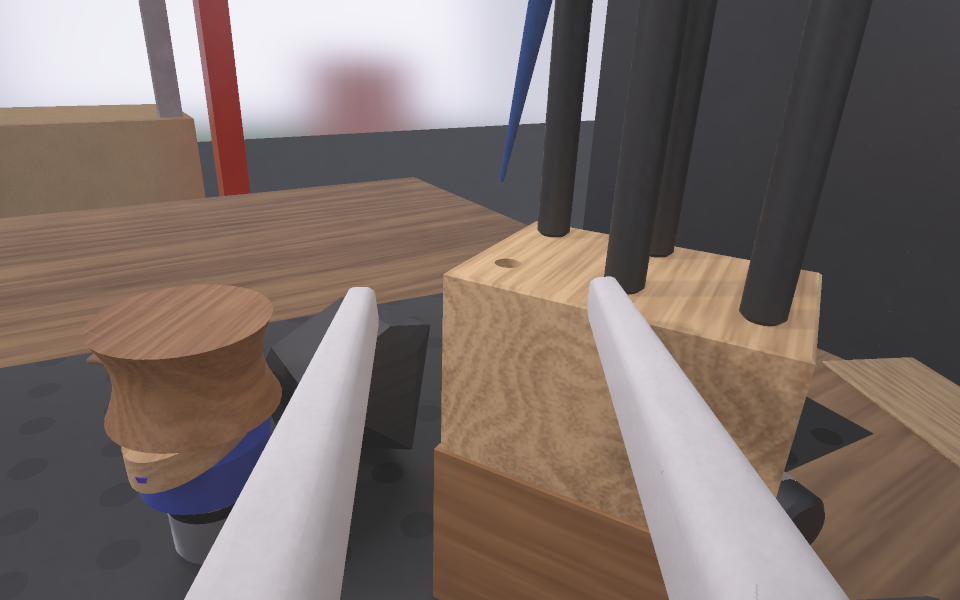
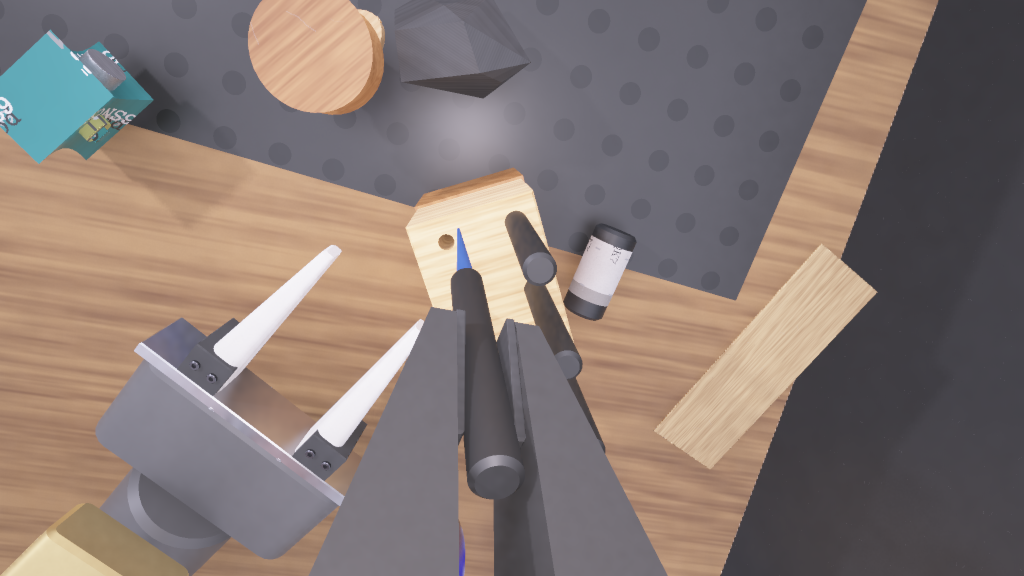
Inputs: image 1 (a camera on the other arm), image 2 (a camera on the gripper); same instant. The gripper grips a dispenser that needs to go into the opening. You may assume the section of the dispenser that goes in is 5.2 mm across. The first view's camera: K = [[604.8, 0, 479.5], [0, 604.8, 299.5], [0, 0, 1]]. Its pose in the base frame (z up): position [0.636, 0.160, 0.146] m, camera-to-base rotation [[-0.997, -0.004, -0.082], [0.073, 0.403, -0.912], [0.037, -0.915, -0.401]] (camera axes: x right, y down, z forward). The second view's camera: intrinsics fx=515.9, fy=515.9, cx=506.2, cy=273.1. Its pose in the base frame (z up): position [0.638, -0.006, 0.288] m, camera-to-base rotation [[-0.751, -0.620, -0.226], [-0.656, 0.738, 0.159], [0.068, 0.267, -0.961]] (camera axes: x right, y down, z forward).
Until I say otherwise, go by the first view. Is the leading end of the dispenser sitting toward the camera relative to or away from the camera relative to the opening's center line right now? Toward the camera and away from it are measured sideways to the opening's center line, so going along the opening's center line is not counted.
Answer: away

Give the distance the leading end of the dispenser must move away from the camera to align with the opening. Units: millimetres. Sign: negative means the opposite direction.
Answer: -9

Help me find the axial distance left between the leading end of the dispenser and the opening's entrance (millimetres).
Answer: 17 mm

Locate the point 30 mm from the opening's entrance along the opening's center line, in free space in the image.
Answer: (515, 128)

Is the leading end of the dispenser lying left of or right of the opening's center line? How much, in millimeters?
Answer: left, 3 mm

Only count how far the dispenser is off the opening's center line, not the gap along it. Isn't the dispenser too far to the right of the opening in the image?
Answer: No

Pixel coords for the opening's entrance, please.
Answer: (507, 263)

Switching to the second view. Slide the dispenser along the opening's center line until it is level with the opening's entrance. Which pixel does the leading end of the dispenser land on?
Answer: (459, 221)

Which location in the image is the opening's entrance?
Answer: (446, 242)

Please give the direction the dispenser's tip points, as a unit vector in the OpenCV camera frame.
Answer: [-0.13, -0.41, 0.90]

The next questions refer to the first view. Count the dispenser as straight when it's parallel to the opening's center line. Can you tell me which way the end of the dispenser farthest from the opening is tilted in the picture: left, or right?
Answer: Right

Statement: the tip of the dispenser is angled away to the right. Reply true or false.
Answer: false

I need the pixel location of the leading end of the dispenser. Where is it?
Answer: (501, 181)

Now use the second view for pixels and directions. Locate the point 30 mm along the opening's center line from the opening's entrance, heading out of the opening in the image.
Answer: (442, 261)

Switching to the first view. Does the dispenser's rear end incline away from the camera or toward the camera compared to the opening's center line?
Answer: toward

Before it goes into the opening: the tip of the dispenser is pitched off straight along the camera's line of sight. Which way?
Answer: Away from the lens

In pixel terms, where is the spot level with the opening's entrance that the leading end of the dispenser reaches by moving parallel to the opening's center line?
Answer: (497, 249)

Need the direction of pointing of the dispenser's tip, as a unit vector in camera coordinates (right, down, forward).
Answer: [-0.19, 0.87, 0.45]

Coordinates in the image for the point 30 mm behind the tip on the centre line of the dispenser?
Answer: (530, 44)

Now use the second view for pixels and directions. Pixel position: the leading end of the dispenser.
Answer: (458, 229)
